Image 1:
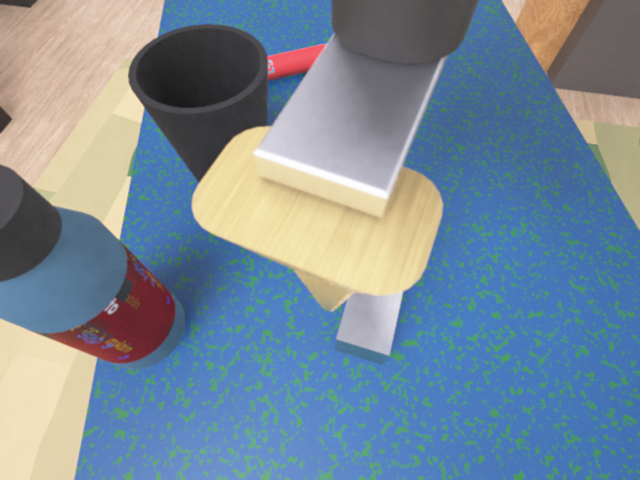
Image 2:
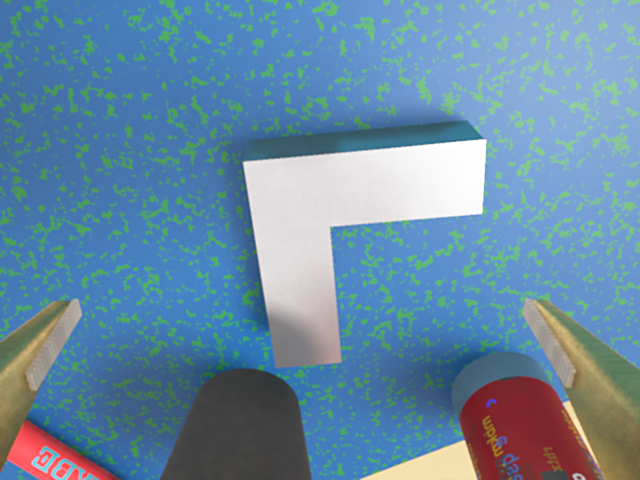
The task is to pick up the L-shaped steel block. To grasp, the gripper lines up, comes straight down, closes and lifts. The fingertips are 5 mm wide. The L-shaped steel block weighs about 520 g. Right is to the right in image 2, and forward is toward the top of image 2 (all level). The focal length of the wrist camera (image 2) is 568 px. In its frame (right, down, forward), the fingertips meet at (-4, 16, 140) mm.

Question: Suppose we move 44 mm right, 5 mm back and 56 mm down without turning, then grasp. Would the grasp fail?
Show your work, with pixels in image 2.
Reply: Open fingertips: (273, 222) and (593, 222)
Their height above the table: 12 mm
Way in: a finger hits the L-shaped steel block at (271, 231).
Answer: Yes

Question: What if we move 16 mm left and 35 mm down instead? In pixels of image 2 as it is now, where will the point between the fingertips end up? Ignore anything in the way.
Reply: (250, 240)

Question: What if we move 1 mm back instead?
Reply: (305, 310)
